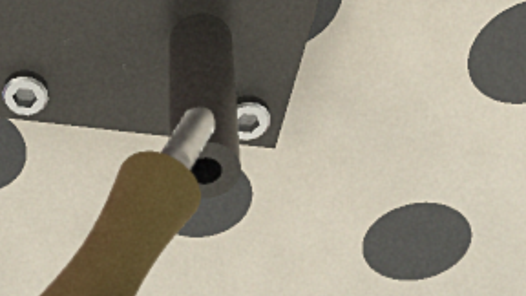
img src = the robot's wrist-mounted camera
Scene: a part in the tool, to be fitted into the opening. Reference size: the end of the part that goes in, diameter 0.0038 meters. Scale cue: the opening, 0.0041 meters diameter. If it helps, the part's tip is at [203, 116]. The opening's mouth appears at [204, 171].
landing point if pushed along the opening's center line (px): [202, 113]
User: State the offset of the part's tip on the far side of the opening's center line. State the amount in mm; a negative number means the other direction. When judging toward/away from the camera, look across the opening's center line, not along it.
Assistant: -8.5
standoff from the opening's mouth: 0.6 mm
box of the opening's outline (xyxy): [187, 157, 222, 184]
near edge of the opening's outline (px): [204, 157]
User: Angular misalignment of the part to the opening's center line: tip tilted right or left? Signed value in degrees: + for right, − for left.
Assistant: +21
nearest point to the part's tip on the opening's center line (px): [205, 174]
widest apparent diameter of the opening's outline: 34 px
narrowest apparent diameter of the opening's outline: 26 px
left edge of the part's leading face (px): [192, 114]
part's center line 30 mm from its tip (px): [100, 282]
